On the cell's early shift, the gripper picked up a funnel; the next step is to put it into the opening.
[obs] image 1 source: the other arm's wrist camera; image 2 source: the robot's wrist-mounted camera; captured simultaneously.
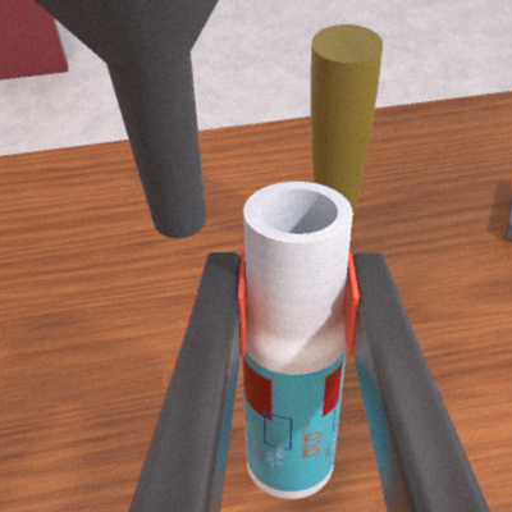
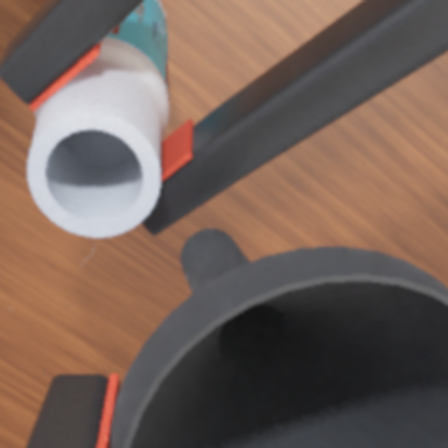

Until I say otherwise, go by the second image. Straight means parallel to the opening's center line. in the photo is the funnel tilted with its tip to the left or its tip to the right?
left
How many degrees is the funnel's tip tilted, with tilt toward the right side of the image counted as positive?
-9°
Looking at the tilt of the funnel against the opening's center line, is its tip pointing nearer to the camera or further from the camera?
Further
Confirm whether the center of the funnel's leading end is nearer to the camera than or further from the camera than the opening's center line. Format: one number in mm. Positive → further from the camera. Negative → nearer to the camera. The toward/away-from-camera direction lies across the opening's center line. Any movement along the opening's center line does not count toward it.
14.5
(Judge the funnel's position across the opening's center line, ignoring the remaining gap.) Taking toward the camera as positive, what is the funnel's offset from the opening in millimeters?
-14.5 mm
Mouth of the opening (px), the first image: (298, 210)
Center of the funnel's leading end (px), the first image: (180, 219)
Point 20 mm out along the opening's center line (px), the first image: (300, 126)
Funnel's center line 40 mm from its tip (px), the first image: (146, 44)
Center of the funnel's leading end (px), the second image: (209, 257)
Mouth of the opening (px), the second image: (94, 176)
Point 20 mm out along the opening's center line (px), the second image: (89, 223)
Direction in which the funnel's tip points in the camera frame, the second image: [-0.25, -0.50, 0.83]
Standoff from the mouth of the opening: 1.7 mm
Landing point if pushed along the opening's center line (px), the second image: (209, 253)
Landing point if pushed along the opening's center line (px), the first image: (180, 225)
